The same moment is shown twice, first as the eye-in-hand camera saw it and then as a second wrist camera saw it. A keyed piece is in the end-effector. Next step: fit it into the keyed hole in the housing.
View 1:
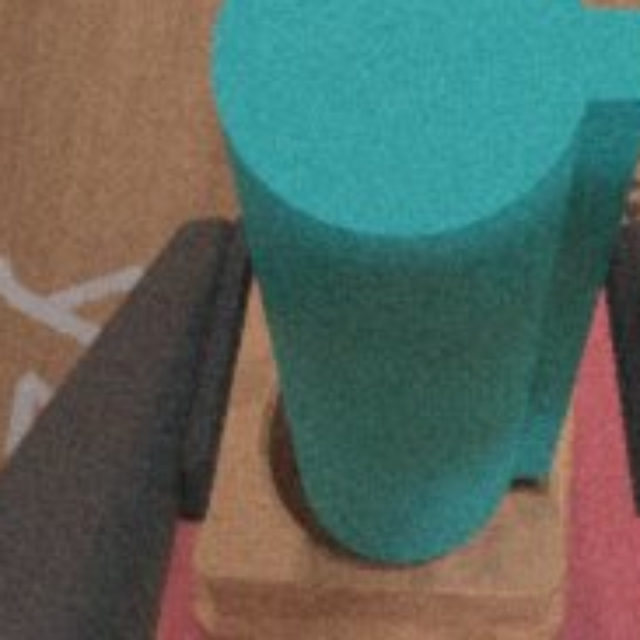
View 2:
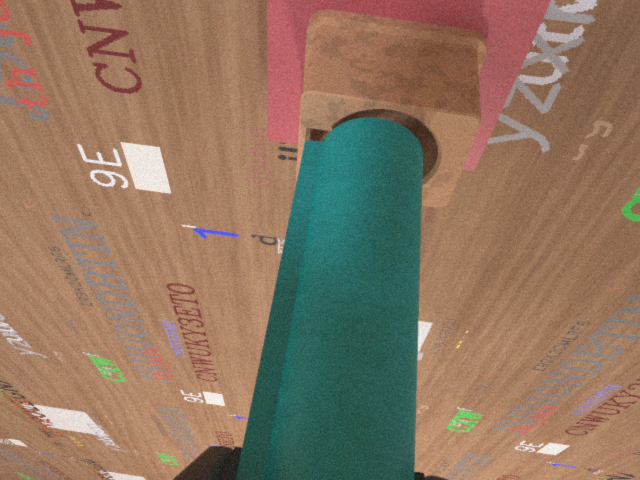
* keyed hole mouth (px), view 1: (389, 435)
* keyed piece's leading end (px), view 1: (407, 449)
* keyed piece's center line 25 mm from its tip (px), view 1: (407, 386)
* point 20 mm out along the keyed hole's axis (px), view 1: (387, 385)
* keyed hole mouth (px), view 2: (380, 156)
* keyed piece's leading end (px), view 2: (371, 156)
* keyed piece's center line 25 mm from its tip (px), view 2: (361, 253)
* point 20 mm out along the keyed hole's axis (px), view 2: (373, 229)
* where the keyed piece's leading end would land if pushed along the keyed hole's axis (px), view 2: (372, 148)
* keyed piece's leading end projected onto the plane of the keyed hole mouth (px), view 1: (407, 454)
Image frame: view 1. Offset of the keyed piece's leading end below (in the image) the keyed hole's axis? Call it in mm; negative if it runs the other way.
2
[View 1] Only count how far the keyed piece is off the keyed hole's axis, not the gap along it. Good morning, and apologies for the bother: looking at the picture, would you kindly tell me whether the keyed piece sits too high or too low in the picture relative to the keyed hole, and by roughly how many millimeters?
Too low, by 2 mm
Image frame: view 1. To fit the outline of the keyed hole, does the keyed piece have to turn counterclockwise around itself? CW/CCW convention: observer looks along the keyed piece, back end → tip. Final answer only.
no
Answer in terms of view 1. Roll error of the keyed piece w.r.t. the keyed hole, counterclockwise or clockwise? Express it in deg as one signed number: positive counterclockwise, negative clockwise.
3.4
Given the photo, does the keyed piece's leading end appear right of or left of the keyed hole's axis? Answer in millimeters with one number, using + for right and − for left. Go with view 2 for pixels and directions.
-2
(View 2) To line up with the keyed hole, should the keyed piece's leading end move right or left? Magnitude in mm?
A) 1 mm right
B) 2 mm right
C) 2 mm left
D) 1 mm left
B
